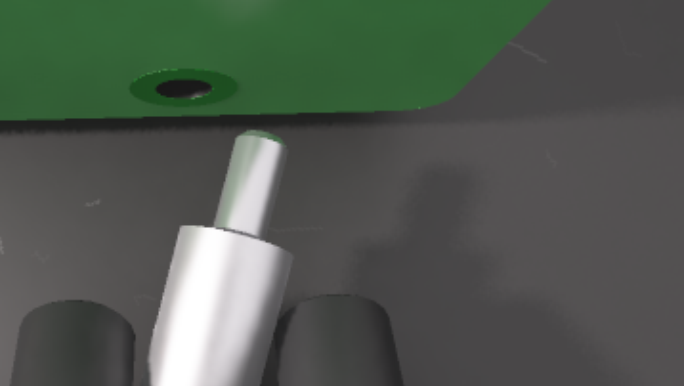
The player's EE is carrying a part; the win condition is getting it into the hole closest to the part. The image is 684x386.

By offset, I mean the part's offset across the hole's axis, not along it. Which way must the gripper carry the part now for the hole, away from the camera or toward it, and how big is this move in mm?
Away from the camera, 4.8 mm.
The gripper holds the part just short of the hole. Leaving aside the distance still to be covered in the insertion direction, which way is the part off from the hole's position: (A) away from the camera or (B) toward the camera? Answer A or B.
B
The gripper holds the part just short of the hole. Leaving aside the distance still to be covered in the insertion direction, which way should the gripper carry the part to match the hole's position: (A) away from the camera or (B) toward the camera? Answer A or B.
A
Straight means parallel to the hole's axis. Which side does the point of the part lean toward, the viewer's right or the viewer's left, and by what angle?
The viewer's right, 15.8°
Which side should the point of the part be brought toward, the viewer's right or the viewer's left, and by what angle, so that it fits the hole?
The viewer's left, 15.8°
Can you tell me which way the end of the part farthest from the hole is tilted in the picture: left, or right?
Left
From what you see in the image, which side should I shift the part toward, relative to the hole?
The left
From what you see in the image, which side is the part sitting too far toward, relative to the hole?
The right
